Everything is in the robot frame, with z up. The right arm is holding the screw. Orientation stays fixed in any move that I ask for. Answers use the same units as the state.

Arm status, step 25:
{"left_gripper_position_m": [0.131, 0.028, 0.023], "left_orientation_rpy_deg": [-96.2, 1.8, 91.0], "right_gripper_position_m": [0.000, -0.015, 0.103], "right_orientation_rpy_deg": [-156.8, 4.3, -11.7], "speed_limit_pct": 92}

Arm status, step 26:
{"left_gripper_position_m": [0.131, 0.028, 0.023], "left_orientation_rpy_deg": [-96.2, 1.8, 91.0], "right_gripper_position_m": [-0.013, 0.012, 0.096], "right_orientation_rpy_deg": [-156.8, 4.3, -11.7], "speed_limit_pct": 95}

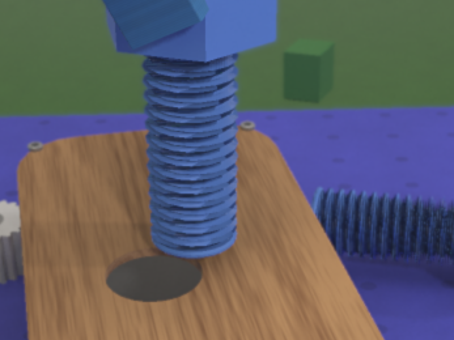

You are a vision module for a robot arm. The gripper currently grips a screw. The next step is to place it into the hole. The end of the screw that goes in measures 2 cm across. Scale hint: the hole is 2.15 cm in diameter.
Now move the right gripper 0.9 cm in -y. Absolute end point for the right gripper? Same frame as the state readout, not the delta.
[-0.013, 0.003, 0.096]

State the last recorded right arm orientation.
[-156.8, 4.3, -11.7]

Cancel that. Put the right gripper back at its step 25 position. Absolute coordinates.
[0.000, -0.015, 0.103]
